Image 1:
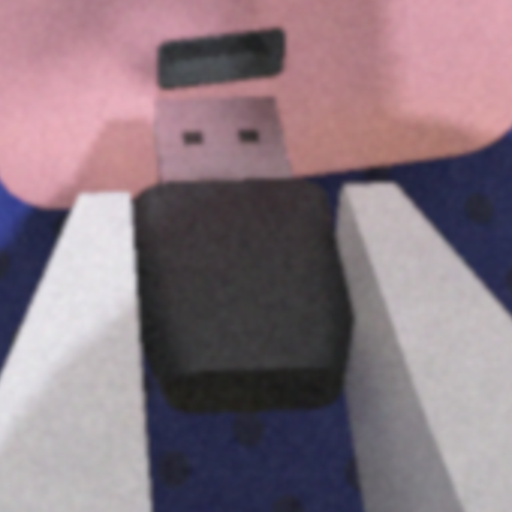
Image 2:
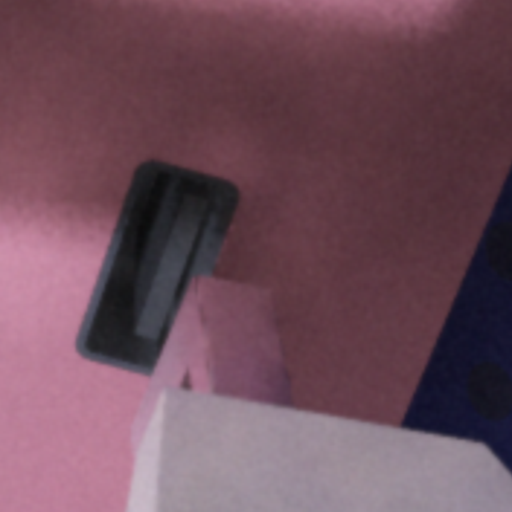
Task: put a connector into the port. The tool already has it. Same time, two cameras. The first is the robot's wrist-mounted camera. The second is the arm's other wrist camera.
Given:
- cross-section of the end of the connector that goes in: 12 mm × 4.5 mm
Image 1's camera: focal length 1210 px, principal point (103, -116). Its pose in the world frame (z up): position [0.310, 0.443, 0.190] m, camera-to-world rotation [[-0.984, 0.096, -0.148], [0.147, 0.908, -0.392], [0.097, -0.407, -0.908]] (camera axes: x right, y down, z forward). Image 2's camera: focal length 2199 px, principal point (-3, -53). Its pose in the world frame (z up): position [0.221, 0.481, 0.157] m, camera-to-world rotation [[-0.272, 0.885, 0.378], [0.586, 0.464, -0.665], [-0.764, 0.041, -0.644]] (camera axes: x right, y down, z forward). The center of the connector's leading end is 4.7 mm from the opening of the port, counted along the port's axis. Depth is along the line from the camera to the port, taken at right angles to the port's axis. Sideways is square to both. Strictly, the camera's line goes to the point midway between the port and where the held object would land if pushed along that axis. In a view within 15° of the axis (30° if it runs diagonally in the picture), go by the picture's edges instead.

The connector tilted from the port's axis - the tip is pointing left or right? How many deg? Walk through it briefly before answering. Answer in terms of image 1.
Tip at (214, 112)
30 mm back along its center line: (252, 379)
If it were straight, that would be at (313, 340)
The difference has a component of 72.4 px left
At about 12.8 px/mm, that's 72.4 / 12.8 = 5.7 mm
Its tail end leans asin(5.7 / 30) = 11° that way, so its tip points right
So: 11 degrees right

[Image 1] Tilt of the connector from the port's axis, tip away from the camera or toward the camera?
toward

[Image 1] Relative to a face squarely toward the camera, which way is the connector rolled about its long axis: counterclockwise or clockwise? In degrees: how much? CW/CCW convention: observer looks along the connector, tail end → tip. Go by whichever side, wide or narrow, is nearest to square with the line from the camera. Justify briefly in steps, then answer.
Across its tip, its midline runs from (153, 114) to (274, 110)
Square to the camera, that would run from (154, 120) to (274, 105)
So it's rolled about 8° clockwise
So: 8 degrees clockwise

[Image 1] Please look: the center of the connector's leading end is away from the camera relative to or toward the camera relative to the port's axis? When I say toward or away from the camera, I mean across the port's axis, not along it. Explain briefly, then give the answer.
Image 1: tip at (214, 112), port at (221, 58)
Image 2: tip at (199, 359), port at (155, 271)
Let g be the gap along the axis, d the offset away from image 1's camera, and s the offset to the right in image 1
s ≈ -2.9 mm
In image 1 it looks 4.5 mm out along the axis: 0.6 g + 0.8 d + 0.02 s = 4.5
In image 2 it looks 2.3 mm across the axis (right is positive): 1.0 d - 0.05 s = 2.3
Solving: g = 4.7 mm, d = 2.2 mm
So: away
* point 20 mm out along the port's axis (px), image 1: (281, 184)
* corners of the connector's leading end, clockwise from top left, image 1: (153, 97), (275, 94), (273, 127), (153, 131)
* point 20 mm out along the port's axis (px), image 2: (159, 484)
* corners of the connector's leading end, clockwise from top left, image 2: (193, 271), (273, 286), (205, 442), (128, 428)
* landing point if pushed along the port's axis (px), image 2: (197, 314)
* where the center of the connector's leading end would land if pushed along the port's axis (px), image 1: (202, 86)

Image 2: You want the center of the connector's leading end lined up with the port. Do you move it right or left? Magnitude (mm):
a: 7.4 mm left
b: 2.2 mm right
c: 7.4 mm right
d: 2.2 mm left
d

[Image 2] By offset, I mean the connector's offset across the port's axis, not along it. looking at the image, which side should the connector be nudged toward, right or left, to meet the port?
left
